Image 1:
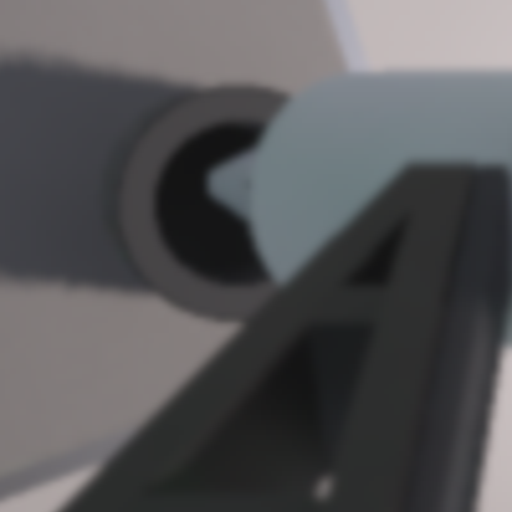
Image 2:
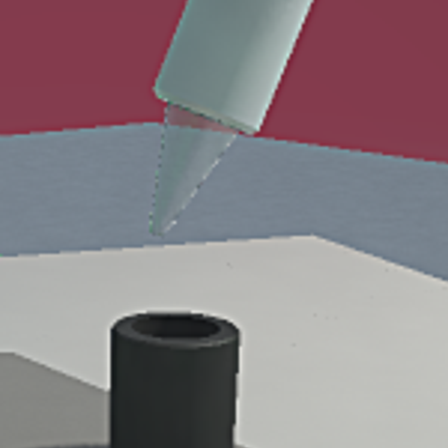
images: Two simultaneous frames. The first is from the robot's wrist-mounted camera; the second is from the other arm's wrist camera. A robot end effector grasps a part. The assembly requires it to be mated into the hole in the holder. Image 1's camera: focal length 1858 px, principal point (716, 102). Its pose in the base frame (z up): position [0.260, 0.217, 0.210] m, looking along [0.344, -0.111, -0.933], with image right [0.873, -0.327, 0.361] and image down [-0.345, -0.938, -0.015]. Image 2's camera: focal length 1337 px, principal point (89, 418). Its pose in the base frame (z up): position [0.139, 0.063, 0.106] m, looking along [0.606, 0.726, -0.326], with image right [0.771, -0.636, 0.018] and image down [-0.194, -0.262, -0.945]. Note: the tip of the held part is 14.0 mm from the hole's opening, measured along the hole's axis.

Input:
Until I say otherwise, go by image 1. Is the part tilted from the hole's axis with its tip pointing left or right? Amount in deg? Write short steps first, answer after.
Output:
Tip at (222, 182)
10 mm back along its center line: (290, 188)
If it were straight, that would be at (239, 186)
The difference has a component of 52.9 px right
At about 14.59 px/mm, that's 52.9 / 14.59 = 3.6 mm
Its rear end leans asin(3.6 / 10) = 21° that way, so its tip points left
=> 21° left
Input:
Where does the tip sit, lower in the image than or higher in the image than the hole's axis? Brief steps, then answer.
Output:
Tip at (222, 182), hole at (240, 203)
Gap along the axis ≈ 14.0 mm
Pushed straight in, it lands at (203, 178)
Its miss has a component of 25.3 px up in the image
Scale that way ≈ 12.24 px/mm
Offset = 25.3 / 12.24 = 2.1 mm
=> Higher
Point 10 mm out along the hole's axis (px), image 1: (256, 207)
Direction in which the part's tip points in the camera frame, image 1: [-0.67, -0.01, 0.74]
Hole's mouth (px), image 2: (175, 327)
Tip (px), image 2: (155, 234)
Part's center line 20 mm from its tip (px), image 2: (207, 106)
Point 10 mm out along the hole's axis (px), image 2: (178, 262)
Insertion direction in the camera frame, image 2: [-0.02, 0.95, 0.33]
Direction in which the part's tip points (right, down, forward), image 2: [-0.37, 0.91, 0.21]
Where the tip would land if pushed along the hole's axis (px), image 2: (152, 325)
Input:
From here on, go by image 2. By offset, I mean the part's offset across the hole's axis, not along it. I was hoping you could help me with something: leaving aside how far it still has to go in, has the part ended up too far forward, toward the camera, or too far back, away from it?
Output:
back
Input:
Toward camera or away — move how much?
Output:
0.8 mm toward the camera.
